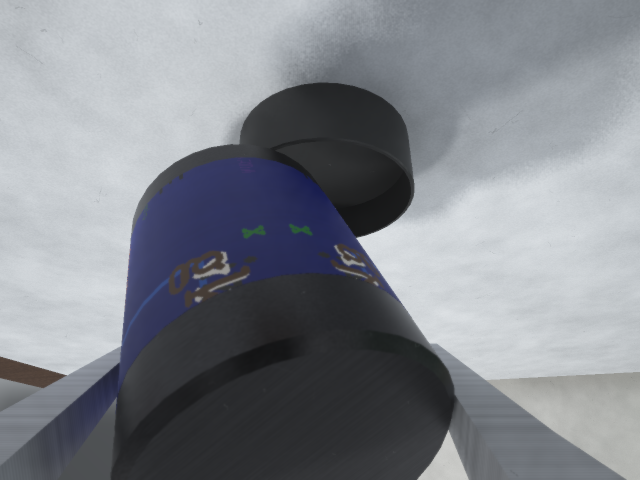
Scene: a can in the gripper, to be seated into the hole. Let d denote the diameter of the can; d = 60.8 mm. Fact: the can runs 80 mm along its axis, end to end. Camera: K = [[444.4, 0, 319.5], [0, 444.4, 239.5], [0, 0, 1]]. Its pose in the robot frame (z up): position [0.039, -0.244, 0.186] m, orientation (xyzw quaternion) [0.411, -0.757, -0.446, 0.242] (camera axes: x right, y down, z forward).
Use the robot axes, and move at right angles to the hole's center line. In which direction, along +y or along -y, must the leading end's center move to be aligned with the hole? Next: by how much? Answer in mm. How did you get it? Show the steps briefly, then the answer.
Move right ≈ 29.3 mm, along [-0.62, -0.78, 0.00]
Move farther from the camera ≈ 11.4 mm, along [-0.78, 0.62, 0.00]
y: 29.3 × -0.78 + 11.4 × 0.62 = -15.8 mm
Answer: -y, 15.8 mm

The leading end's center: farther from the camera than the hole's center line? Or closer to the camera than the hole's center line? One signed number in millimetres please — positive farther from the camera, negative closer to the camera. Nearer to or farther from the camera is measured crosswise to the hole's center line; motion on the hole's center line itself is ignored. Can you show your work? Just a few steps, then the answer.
Leading end at (235, 234), hole at (324, 199)
Gap along the axis ≈ 23.0 mm
Pushed straight in, it lands at (242, 175)
Its miss has a component of 18.8 px closer to the camera
Scale that way ≈ 1.65 px/mm
Offset = 18.8 / 1.65 = 11.4 mm
Answer: -11.4

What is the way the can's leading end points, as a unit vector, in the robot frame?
[-0.21, 0.49, -0.84]

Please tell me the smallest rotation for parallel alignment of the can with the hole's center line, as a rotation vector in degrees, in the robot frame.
[-30, -13, 0]

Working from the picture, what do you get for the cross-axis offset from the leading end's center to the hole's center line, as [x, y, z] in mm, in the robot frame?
[-27.2, -15.8, 0.0]

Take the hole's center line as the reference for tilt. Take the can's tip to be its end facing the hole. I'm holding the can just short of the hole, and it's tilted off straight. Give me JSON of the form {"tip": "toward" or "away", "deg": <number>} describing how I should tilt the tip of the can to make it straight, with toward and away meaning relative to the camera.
{"tip": "toward", "deg": 29}

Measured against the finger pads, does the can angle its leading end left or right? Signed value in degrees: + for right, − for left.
-17

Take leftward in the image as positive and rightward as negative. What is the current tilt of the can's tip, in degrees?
15°

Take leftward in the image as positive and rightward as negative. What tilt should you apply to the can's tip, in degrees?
-15°

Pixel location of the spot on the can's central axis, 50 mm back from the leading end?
(268, 347)

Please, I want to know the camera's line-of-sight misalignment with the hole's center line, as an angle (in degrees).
56°

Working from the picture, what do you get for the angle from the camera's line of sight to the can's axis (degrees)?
32°

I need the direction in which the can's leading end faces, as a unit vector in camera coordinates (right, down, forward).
[-0.30, -0.52, 0.80]

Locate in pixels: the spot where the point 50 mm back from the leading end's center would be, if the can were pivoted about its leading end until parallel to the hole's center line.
(218, 400)

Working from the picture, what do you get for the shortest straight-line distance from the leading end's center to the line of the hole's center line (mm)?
31.5 mm
